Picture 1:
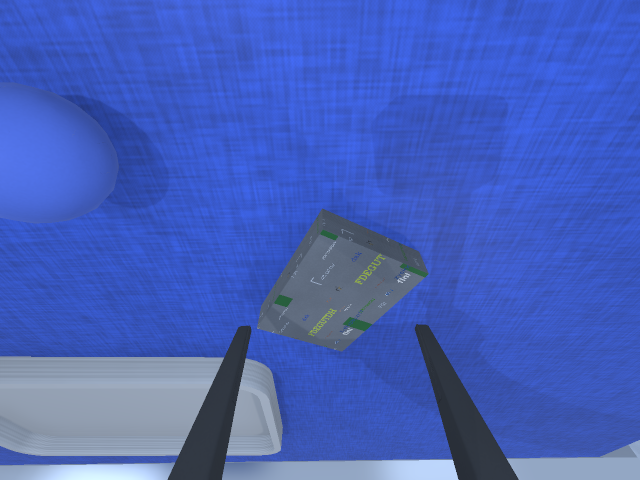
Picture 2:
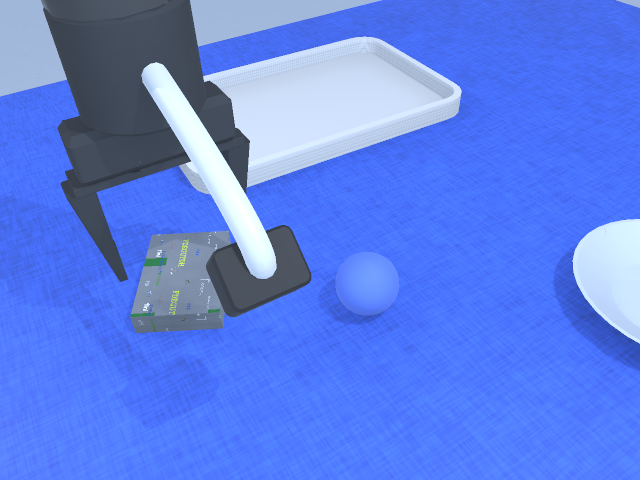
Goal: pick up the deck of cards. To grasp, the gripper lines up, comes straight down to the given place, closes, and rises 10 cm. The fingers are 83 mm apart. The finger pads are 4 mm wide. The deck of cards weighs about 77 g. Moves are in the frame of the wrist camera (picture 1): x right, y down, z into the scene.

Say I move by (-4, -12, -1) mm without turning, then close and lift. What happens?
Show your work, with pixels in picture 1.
Open fingertips: (243, 304) and (408, 303)
Their height above the table: 30 mm
Way in: clear.
Between the pads: nothing. They close 12 mm short of it.
Answer: The fingers miss it, and close on air.

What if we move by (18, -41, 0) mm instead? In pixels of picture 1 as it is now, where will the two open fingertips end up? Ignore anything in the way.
(286, 246) and (450, 245)

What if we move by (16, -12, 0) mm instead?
(282, 303) and (446, 302)

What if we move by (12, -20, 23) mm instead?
(281, 281) and (421, 280)
